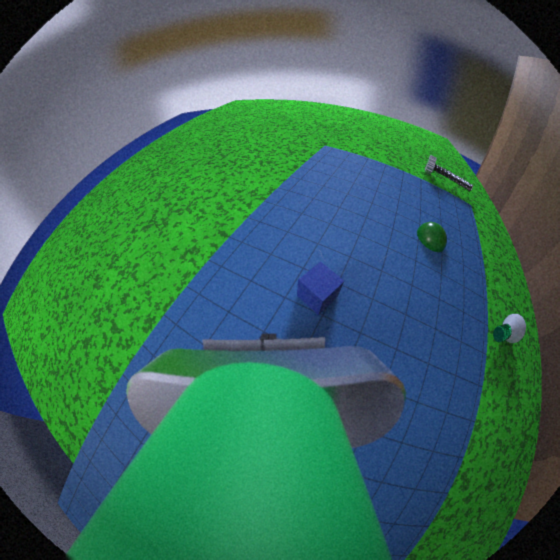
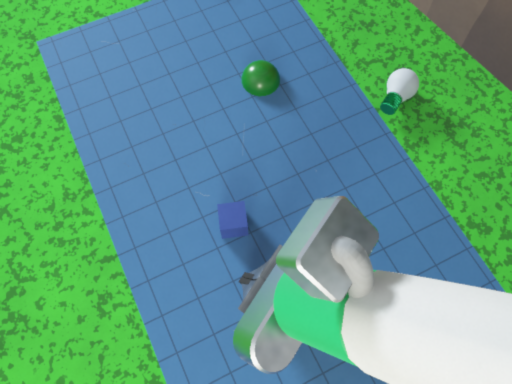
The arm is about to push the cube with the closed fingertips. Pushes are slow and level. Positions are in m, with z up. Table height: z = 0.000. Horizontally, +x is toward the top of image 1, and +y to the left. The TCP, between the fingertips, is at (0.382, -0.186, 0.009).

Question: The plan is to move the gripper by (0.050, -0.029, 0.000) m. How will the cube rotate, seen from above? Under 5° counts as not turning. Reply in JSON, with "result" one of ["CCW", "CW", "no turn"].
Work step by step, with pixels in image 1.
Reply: The push goes from (269, 344) to (306, 283).
In image 1, it goes mostly up.
The center of mass is at (319, 288).
The push's line passes left of the center of mass.
Pushing up, left of the center of mass, turns it clockwise.
Answer: {"result": "CW"}

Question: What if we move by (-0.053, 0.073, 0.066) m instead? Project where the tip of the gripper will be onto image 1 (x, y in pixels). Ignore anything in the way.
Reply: (102, 401)

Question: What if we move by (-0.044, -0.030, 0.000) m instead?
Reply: (315, 406)

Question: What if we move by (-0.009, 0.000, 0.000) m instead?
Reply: (269, 357)

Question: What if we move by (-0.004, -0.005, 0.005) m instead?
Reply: (276, 348)

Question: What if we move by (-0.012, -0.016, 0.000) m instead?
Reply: (293, 360)

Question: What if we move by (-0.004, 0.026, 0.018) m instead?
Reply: (227, 341)
